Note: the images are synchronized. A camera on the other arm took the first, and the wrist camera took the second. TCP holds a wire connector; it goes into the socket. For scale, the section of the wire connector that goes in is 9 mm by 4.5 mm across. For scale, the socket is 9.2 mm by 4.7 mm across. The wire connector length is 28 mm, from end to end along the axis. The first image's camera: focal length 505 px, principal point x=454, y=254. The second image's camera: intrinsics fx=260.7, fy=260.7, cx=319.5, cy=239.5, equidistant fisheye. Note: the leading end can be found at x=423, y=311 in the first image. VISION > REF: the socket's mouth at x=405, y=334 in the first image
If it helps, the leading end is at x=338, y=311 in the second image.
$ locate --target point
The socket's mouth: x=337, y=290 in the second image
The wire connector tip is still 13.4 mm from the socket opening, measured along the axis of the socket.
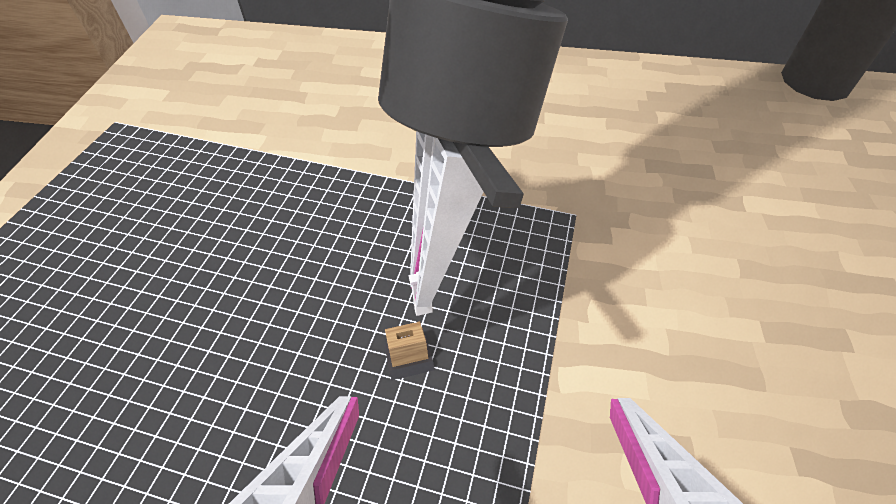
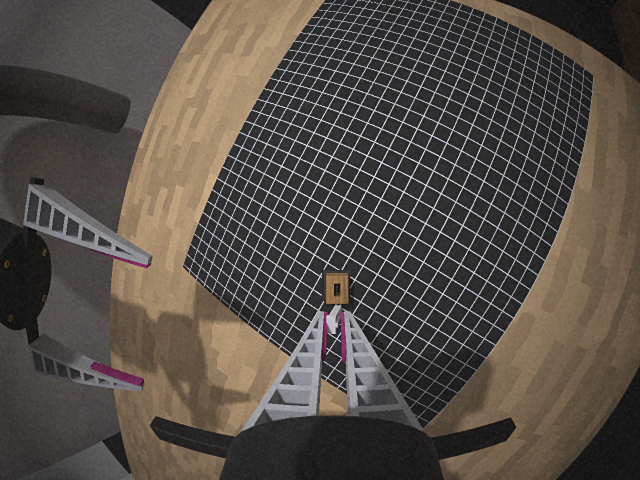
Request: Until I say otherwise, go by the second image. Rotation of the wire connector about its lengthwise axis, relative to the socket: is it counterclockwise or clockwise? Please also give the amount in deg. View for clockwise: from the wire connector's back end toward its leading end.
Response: 0°
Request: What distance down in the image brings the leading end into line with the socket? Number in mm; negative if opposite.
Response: -11.9
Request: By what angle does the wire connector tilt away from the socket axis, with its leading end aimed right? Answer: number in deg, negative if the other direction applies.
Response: 9
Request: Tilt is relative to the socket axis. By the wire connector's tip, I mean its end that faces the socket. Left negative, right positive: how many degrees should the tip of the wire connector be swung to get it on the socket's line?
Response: -9°
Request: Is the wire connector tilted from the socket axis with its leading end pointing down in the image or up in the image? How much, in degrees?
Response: 0°
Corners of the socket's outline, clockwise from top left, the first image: x=395, y=333, x=412, y=329, x=414, y=335, x=397, y=339
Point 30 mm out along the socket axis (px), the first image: x=397, y=293
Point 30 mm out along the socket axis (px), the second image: x=337, y=300
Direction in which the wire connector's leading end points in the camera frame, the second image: [0.21, -0.01, 0.98]
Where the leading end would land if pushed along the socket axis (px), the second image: x=338, y=306
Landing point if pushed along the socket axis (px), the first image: x=426, y=328
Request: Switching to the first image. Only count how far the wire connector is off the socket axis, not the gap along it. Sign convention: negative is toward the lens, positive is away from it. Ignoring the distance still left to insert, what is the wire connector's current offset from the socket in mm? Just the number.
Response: 1.5
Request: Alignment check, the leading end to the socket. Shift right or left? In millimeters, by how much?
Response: 11.8 mm left
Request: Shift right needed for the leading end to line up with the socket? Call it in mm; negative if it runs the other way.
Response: -11.8
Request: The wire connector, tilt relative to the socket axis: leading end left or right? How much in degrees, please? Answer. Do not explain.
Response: 1° left
